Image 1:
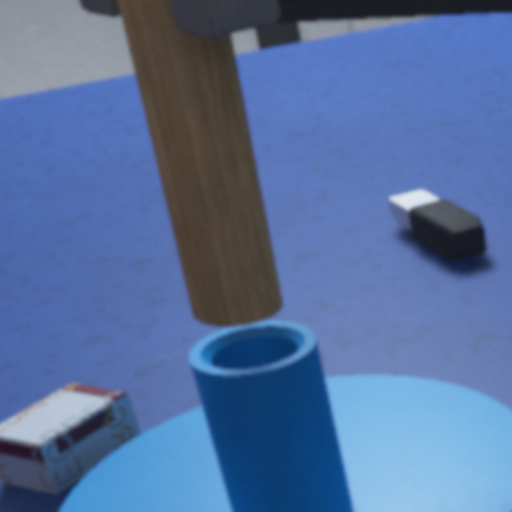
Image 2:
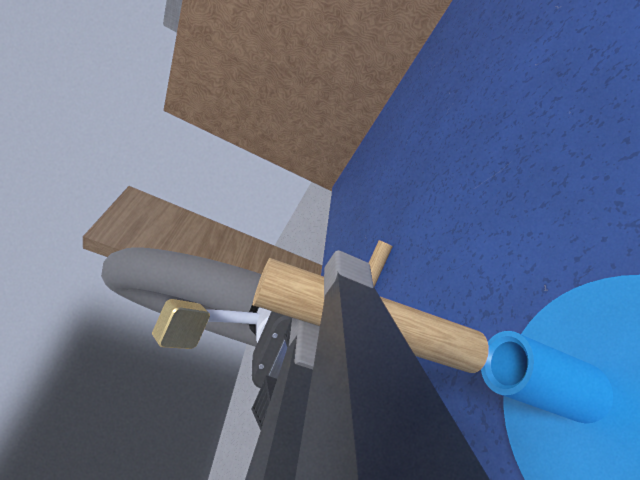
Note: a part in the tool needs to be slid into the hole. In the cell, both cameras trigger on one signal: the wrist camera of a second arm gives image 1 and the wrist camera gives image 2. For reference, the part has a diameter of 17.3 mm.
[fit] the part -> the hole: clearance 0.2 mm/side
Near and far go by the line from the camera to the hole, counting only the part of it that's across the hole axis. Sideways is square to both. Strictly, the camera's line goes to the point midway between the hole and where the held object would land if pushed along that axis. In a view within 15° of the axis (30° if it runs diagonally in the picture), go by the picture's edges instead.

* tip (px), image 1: [238, 307]
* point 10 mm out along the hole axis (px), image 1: [242, 304]

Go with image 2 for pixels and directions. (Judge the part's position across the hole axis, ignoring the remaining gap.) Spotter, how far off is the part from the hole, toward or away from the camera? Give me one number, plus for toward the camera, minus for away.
-5.6 mm

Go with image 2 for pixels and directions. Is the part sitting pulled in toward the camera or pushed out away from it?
Pushed out away from the camera, 5.6 mm.

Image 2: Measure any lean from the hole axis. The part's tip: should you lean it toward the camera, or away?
away

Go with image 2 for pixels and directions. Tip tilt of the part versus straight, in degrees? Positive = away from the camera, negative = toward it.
-1.9°

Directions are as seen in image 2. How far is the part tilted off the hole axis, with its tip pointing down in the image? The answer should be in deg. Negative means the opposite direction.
-2.4

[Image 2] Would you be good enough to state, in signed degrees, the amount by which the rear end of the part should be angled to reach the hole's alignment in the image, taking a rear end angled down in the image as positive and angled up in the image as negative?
-2.4°
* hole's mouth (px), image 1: [253, 346]
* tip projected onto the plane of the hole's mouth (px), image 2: [494, 359]
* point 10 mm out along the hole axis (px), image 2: [486, 354]
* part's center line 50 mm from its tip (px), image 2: [365, 315]
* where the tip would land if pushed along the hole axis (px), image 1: [251, 358]
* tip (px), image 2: [472, 351]
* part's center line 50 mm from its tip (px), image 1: [185, 62]
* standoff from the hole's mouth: 11.7 mm
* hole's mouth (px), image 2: [505, 361]

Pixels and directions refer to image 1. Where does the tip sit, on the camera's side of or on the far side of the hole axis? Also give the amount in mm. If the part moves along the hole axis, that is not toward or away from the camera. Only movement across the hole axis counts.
camera's side, 5.5 mm
